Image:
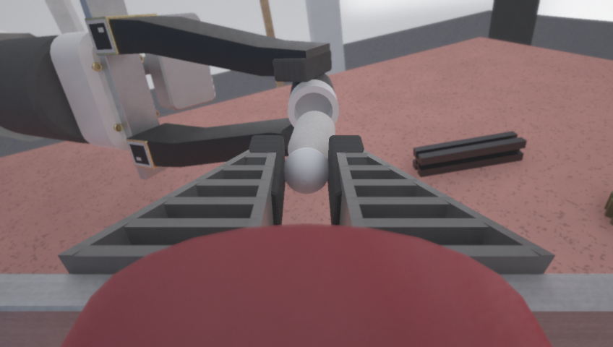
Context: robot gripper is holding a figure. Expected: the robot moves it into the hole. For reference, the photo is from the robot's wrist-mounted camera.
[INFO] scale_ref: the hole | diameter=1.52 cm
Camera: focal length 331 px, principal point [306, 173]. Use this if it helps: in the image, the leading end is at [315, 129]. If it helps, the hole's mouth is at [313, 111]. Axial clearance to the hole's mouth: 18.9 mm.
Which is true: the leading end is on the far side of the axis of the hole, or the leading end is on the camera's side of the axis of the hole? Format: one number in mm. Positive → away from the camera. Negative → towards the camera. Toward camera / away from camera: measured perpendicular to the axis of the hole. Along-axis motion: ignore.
+0.3
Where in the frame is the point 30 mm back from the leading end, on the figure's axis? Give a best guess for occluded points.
[306, 171]
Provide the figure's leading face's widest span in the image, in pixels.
37 px
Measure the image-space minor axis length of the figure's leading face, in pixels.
35 px
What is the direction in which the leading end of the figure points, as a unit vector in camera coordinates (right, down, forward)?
[0.10, -0.48, 0.87]
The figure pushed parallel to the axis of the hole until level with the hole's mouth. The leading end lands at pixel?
[314, 112]
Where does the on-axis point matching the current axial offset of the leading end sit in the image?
[314, 129]
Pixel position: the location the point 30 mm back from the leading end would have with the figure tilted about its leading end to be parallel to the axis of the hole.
[317, 171]
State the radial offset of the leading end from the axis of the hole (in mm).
0.4 mm
